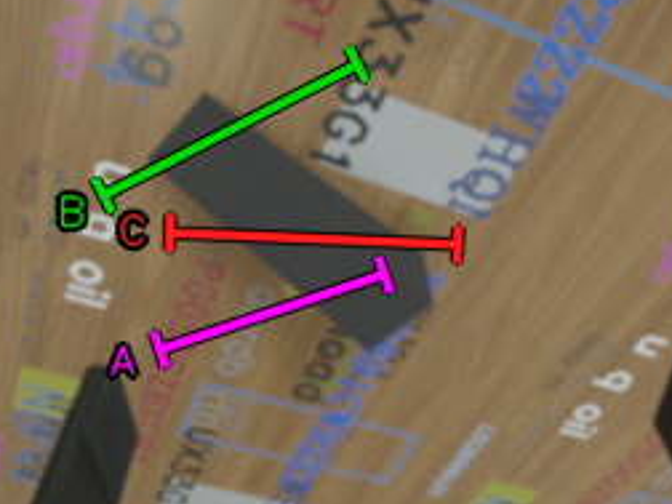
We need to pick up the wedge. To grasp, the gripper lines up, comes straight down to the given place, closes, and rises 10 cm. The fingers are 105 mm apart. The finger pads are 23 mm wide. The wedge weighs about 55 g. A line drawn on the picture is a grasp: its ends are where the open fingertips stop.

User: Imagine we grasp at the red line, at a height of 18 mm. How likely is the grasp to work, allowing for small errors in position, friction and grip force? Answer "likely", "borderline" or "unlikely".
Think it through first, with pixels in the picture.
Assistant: Open fingertips: [169, 232] and [457, 244]
Way in: clear.
The fingers overlap it by 8 mm from their tips.
They meet a corner or a slope.
That's too steep for friction to hold.
Answer: unlikely
